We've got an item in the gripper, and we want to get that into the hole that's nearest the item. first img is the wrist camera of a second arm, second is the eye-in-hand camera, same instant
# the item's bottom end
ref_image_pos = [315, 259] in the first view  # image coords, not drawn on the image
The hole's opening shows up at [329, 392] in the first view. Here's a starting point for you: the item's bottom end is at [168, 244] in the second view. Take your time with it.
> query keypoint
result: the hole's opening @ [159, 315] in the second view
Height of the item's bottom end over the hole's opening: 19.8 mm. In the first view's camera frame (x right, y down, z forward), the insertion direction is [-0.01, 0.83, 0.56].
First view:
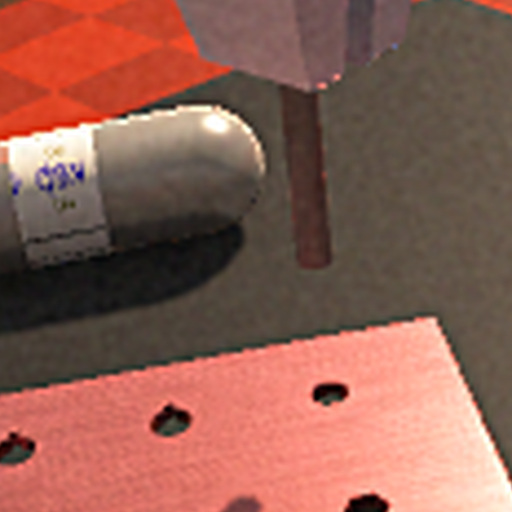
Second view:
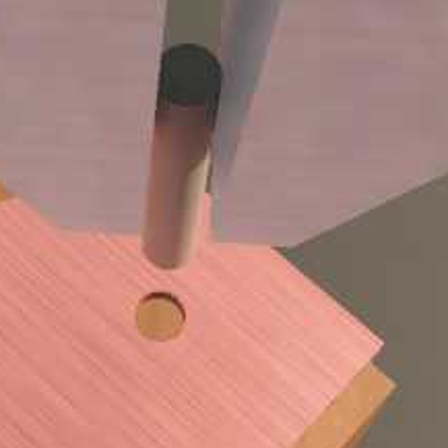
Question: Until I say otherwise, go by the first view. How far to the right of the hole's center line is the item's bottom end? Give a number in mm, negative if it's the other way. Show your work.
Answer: Bottom at [315, 259], hole at [329, 392]
Gap along the axis ≈ 19.8 mm
Pushed straight in, it lands at [329, 392]
Its miss has a component of 0.0 px to the right
Scale that way ≈ 7.91 px/mm
Offset = 0.0 / 7.91 = 0.0 mm
Answer: 0.0

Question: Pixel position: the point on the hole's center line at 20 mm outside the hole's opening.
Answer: [314, 258]

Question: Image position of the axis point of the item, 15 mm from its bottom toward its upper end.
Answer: [303, 146]

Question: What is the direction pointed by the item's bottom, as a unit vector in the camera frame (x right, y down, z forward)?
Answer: [-0.01, 0.82, 0.57]

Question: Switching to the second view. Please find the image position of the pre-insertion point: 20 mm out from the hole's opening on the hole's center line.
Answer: [168, 243]

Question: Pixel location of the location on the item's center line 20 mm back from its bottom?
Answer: [179, 150]

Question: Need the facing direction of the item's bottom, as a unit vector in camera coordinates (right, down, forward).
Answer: [0.02, 0.35, 0.94]

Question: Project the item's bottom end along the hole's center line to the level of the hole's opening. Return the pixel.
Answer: [159, 315]
